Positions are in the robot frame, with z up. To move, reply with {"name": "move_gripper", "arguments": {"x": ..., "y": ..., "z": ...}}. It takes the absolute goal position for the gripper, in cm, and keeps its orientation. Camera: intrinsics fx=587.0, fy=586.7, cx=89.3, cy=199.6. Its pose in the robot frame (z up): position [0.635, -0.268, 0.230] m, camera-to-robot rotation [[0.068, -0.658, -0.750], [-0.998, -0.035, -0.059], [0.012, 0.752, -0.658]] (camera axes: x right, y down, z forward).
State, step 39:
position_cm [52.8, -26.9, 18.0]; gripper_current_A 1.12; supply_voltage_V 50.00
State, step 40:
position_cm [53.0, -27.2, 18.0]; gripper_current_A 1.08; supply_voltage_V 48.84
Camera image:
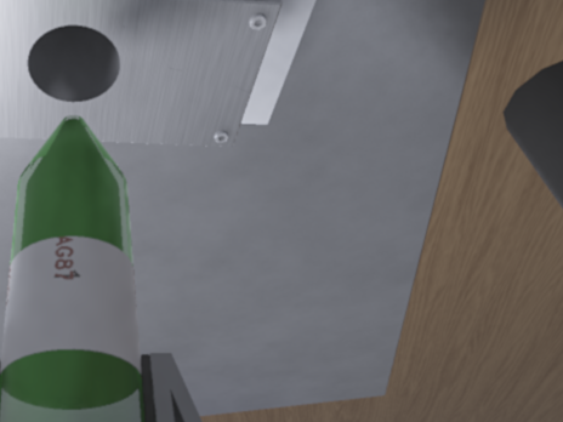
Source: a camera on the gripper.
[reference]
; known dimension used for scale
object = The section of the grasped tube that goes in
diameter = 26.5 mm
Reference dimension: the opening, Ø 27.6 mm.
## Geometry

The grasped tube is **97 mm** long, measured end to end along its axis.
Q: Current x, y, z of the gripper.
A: [53.0, -27.2, 18.0]
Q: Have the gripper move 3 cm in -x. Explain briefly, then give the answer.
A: Now at [53.0, -27.2, 18.0]
Move by [-3.0, 0.0, 0.0]
x: 53.0 - 3.0 = 50.0
y: -27.2 + 0.0 = -27.2
z: 18.0 + 0.0 = 18.0
Answer: {"name": "move_gripper", "arguments": {"x": 50.0, "y": -27.2, "z": 18.0}}
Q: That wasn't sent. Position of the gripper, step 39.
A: [52.8, -26.9, 18.0]
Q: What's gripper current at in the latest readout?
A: 1.08 A
